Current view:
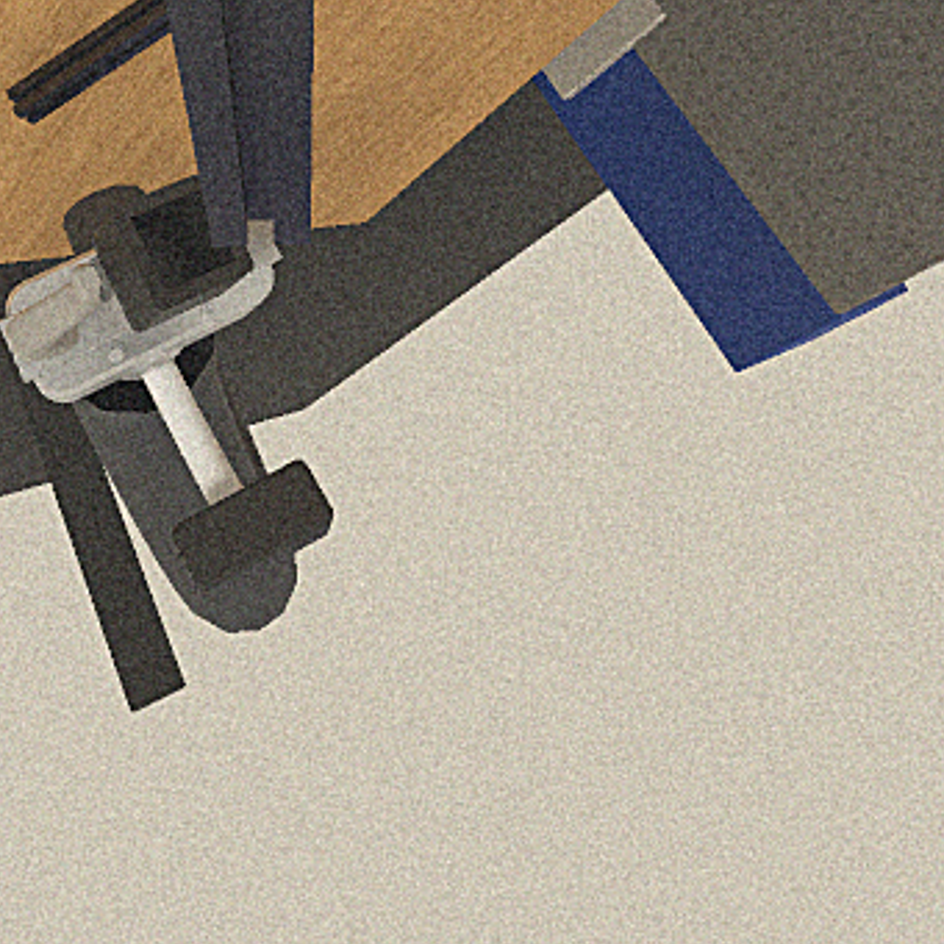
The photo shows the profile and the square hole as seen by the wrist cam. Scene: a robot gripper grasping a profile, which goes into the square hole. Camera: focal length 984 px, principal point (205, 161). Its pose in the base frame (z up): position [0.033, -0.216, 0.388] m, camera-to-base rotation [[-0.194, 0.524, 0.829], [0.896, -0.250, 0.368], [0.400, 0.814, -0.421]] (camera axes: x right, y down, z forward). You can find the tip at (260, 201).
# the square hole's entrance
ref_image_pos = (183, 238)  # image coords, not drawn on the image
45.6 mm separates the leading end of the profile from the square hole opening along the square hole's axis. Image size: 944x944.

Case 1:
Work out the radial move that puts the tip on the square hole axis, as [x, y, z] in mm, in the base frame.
[-1.3, -0.5, -6.5]

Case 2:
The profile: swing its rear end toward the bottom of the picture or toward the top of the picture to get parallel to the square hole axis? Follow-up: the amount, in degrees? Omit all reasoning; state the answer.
down, 7°

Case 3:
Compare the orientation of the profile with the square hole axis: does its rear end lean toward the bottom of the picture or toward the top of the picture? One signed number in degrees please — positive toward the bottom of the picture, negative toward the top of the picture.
-7

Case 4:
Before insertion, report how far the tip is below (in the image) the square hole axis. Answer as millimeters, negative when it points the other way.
6

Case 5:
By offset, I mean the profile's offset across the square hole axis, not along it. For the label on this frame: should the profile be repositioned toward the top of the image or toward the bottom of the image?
Top

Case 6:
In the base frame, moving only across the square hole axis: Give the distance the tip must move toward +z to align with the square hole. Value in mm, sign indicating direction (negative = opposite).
-7

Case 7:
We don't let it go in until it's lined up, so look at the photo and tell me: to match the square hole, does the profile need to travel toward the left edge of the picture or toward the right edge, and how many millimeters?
Toward the left edge, 3 mm

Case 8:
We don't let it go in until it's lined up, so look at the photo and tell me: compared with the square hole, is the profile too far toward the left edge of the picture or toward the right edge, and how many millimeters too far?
Toward the right edge, 3 mm

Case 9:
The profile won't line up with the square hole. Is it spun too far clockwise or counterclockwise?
It's spun 29° too far clockwise.

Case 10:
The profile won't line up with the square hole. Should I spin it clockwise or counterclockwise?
Spin it 29° counterclockwise.

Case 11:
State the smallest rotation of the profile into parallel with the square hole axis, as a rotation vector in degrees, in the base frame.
[-3, 15, -18]

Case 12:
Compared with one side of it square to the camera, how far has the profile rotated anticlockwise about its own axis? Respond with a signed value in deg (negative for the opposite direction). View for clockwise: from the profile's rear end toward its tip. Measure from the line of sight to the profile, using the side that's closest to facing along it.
-3

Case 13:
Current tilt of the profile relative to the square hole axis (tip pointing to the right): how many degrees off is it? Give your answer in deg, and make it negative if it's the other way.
23

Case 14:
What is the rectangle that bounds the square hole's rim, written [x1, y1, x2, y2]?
[130, 189, 236, 291]

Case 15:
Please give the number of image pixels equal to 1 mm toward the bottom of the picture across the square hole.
3.8

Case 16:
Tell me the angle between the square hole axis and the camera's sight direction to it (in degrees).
25°

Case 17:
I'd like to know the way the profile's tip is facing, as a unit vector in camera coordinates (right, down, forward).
[0.09, 0.49, 0.87]

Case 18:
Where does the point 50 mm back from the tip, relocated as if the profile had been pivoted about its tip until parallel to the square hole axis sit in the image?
(369, 100)

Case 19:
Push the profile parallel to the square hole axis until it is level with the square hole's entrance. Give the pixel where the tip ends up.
(195, 262)
